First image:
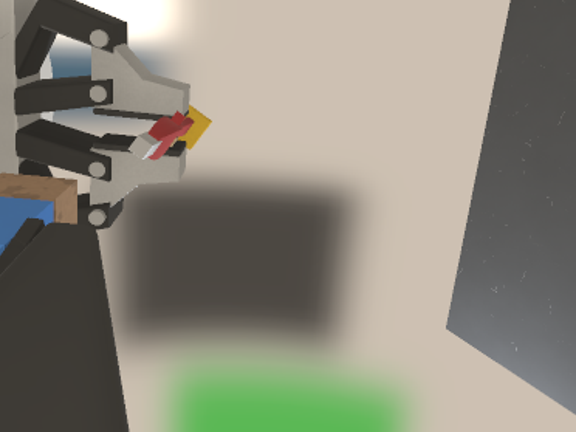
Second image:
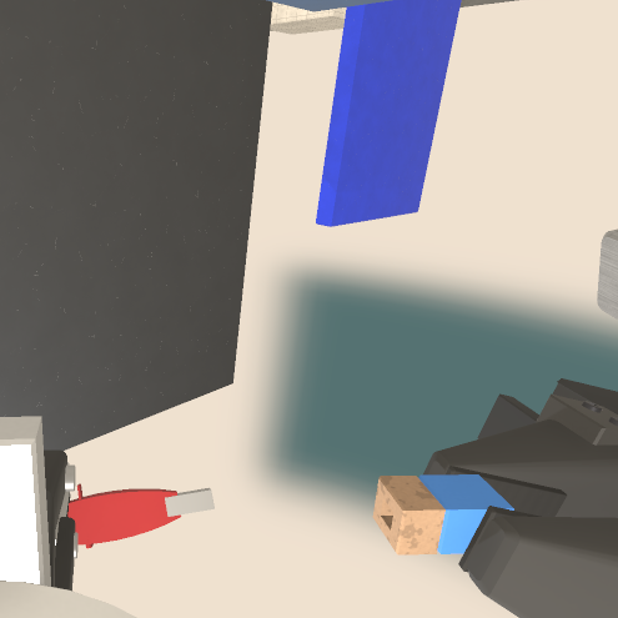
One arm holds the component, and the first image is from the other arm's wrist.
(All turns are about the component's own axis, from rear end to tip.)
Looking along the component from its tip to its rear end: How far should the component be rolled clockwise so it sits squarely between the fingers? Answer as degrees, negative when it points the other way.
-31
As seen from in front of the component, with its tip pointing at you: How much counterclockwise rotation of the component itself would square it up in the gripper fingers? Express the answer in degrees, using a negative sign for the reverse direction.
+31
